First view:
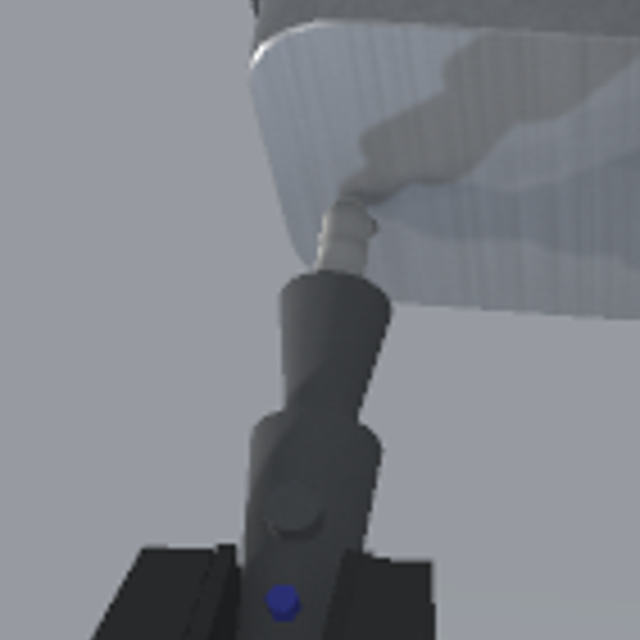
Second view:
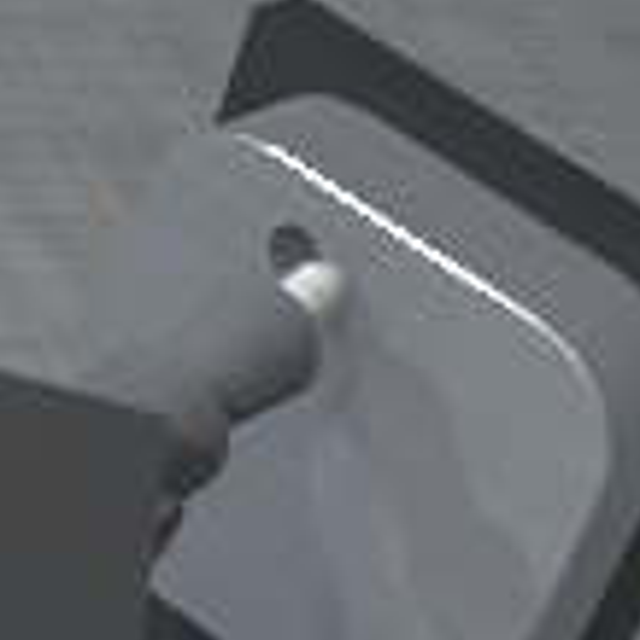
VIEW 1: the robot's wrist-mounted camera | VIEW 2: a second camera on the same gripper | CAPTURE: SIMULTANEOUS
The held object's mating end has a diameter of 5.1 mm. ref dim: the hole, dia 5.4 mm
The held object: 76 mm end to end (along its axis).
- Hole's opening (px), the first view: (354, 224)
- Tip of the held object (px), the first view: (349, 205)
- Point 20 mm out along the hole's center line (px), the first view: (328, 393)
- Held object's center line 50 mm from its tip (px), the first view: (291, 631)
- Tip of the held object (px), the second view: (330, 281)
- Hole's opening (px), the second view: (293, 254)
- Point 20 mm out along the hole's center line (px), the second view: (156, 319)
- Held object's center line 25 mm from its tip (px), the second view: (185, 396)
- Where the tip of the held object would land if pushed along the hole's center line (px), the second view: (332, 280)
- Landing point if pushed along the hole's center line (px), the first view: (350, 202)
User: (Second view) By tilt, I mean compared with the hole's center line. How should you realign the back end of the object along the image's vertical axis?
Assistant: Tilt it up
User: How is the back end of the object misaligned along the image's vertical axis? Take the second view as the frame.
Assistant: Tilted down
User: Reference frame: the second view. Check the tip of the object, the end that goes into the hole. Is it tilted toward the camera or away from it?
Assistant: Away from it
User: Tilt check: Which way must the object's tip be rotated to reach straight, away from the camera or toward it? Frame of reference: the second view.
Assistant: The tip must be rotated 3° toward the camera.
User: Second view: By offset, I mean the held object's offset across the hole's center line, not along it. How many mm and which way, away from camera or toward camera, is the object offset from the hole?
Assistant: 3 mm toward the camera.
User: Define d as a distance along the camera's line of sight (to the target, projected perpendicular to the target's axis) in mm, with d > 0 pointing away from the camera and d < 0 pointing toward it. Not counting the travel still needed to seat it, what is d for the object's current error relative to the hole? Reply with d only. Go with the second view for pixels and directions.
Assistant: -3
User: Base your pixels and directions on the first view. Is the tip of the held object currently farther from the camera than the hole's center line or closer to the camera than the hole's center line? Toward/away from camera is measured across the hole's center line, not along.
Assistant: Closer
